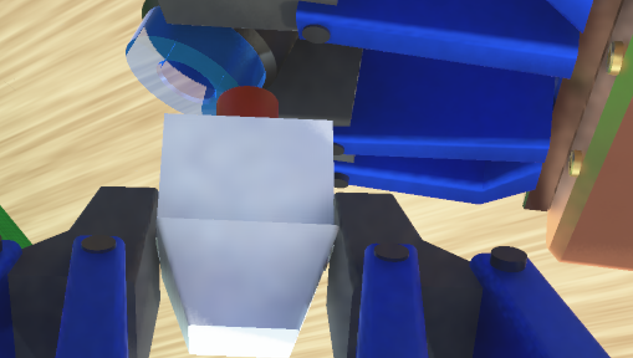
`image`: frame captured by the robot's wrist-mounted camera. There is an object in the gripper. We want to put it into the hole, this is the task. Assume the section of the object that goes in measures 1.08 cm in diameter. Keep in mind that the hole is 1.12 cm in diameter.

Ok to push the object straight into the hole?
No. Swing the object's tail end 23° left and 8° away from the camera, pivoting on its leading end. Shift the object 11.3 mm left and 9.8 mm away from the camera. Then guide it straight in.
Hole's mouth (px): [186, 82]
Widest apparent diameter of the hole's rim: 61 px
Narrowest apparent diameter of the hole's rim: 27 px
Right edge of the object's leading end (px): [275, 107]
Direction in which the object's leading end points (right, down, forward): [0.04, -0.91, 0.42]
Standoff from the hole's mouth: 2.2 mm
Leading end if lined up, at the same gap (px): [180, 92]
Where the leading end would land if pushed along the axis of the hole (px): [253, 92]
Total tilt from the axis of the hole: 24°
